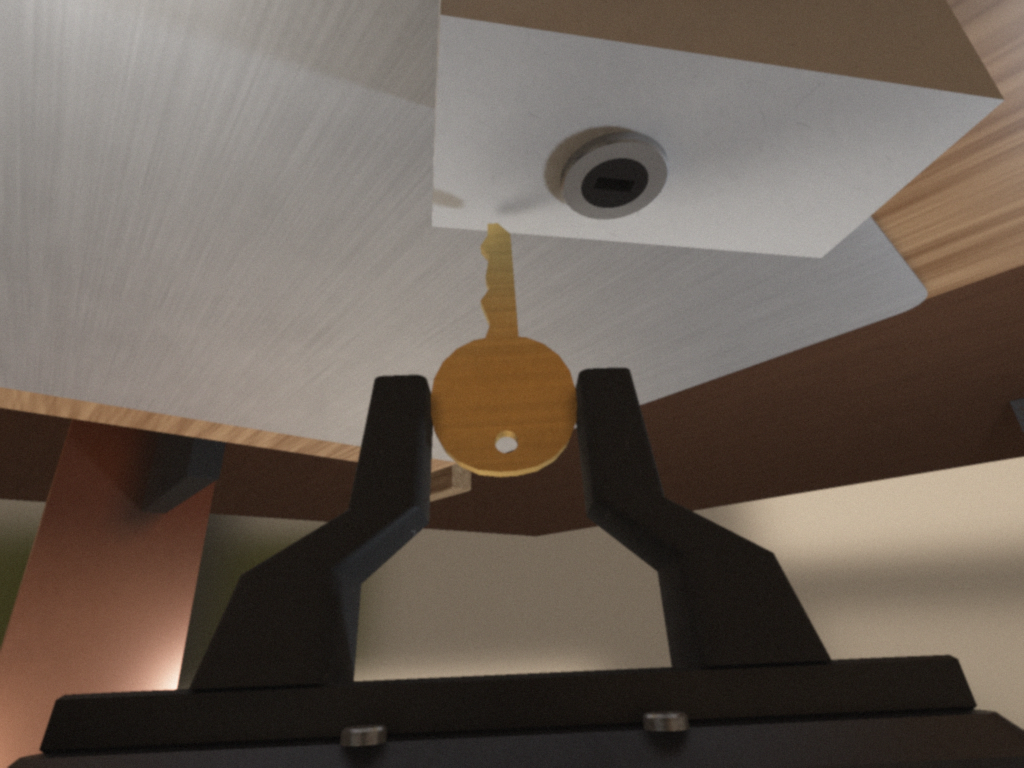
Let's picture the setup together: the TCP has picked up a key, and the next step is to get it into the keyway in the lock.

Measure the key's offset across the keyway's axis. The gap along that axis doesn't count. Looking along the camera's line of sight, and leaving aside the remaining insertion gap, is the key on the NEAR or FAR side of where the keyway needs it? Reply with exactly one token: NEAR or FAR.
FAR
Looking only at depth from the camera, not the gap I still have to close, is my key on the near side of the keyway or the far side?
It's on the far side.
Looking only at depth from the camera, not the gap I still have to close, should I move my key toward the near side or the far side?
Toward the near side.
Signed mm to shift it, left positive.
-25.3 mm
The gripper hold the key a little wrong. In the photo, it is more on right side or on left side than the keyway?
Left side
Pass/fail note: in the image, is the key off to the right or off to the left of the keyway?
Off to the left
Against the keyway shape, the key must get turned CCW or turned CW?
CW
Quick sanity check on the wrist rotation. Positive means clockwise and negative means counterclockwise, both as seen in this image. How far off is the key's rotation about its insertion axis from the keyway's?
-10°
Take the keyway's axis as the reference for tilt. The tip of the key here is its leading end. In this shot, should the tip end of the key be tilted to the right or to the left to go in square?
It should be tilted to the right.
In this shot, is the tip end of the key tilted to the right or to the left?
It's tilted to the left.
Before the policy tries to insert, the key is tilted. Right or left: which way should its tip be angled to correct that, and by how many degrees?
Right, 2 degrees
